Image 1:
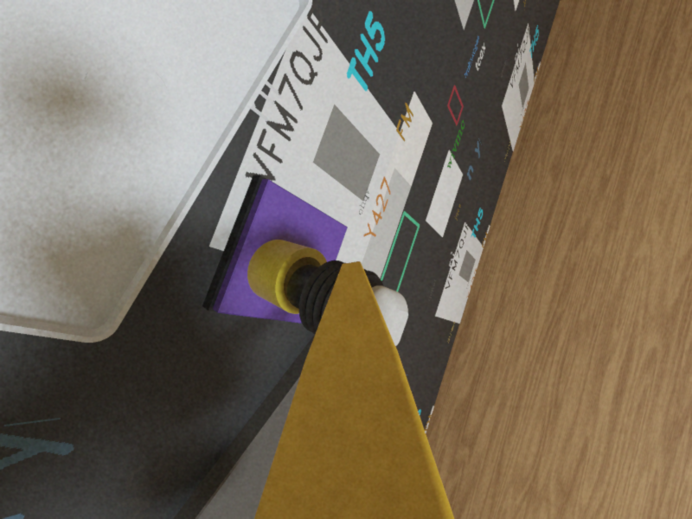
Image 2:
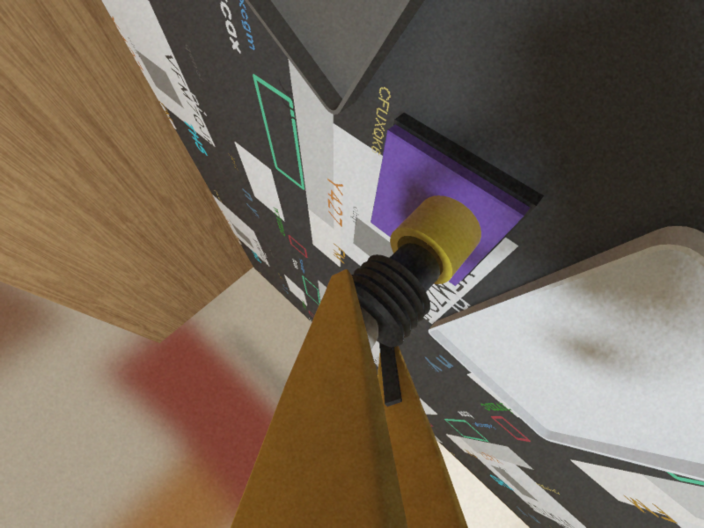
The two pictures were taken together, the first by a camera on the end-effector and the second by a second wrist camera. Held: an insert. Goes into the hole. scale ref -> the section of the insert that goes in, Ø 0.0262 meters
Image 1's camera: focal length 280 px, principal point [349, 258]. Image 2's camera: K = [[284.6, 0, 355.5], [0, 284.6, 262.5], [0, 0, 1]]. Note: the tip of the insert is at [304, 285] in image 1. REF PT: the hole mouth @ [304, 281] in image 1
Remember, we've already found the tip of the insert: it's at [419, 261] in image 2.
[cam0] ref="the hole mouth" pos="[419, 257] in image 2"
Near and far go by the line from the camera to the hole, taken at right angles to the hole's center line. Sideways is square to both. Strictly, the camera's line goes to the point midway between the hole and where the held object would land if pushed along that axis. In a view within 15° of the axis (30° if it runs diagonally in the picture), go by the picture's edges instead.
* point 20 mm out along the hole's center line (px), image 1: [327, 290]
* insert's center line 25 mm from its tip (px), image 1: [334, 299]
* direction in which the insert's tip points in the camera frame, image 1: [-0.75, -0.24, 0.62]
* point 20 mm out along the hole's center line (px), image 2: [397, 281]
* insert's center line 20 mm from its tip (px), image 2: [396, 285]
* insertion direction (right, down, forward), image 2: [0.66, -0.64, 0.38]
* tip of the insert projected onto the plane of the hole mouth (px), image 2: [423, 257]
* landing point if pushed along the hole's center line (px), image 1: [300, 284]

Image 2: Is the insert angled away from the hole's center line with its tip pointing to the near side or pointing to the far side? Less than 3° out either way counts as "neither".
neither

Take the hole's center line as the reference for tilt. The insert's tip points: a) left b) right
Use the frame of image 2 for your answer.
b

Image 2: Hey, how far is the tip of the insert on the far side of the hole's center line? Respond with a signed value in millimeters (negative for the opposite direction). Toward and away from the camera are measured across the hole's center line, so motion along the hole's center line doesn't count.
-2.5

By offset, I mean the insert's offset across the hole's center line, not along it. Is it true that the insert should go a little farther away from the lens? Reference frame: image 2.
Yes

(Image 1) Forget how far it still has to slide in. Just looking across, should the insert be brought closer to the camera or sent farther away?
farther away

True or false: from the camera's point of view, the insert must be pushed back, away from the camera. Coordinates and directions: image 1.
True
